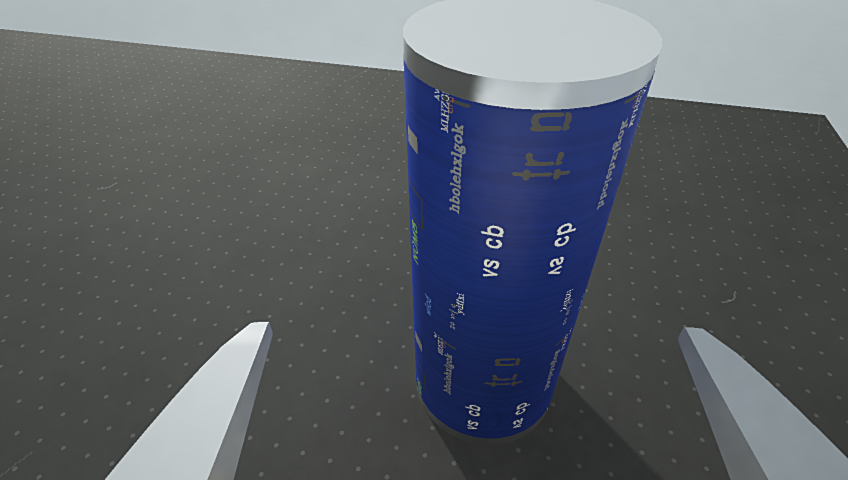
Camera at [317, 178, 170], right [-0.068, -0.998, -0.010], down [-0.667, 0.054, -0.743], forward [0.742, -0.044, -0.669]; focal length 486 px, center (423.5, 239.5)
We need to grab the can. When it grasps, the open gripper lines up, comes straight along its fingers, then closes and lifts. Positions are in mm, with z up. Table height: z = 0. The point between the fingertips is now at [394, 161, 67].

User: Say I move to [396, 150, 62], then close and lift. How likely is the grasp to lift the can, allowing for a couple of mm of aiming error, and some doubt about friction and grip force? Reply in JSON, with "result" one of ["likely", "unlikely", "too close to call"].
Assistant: {"result": "unlikely"}

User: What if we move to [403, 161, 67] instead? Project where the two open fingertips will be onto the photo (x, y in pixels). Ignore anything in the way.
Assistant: [275, 303] and [666, 308]

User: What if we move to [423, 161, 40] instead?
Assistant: [302, 310] and [614, 314]
